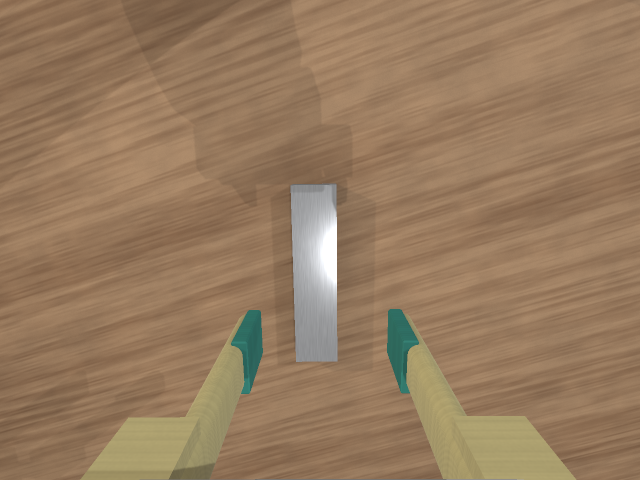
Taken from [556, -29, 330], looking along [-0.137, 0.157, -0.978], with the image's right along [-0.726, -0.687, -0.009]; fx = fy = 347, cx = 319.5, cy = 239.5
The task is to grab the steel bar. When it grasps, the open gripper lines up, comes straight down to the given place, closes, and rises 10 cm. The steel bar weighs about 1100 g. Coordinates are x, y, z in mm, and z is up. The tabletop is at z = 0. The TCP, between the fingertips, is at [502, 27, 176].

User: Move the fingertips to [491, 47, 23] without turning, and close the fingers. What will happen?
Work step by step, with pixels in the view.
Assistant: Open fingertips: [285, 277] and [350, 276]
Their height above the table: 23 mm
Way in: clear.
Between the pads: nothing. They close 3 mm short of it.
Answer: The fingers miss it, and close on air.

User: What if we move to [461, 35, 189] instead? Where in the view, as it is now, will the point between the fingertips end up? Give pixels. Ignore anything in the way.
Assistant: [376, 412]

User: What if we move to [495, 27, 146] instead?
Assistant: [333, 314]

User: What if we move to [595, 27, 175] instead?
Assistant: [172, 197]

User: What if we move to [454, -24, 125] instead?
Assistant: [436, 287]
